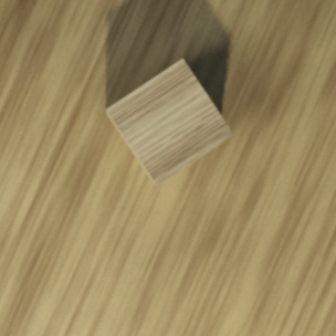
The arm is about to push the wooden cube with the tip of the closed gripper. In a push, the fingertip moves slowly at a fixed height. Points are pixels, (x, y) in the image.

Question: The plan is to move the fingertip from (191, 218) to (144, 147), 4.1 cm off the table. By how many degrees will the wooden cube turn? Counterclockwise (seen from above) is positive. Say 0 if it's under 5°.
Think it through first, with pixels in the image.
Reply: In the image, it goes mostly up.
The center of mass is at (166, 123).
The push's line passes left of the center of mass.
Pushing up, left of the center of mass, turns it clockwise.
Answer: -38
